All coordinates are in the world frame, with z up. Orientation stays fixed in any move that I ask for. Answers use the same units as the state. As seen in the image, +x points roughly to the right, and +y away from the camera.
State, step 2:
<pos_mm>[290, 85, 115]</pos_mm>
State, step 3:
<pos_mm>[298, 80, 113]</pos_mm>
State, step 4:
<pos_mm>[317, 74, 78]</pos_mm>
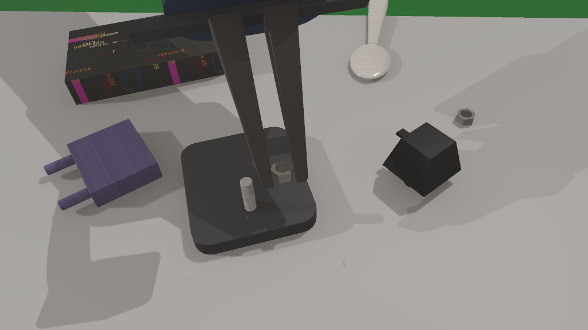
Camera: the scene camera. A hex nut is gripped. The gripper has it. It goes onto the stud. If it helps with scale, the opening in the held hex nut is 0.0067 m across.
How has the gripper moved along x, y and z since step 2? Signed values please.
[27, -11, -37]
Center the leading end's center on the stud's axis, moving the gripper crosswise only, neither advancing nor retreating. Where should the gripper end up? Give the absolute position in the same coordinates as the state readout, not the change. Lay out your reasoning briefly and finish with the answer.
Now at [317, 74, 78]
Move by [-17, -3, 0]
x: 317 - 17 = 300
y: 74 - 3 = 71
z: 78 + 0 = 78
So: [300, 71, 78]
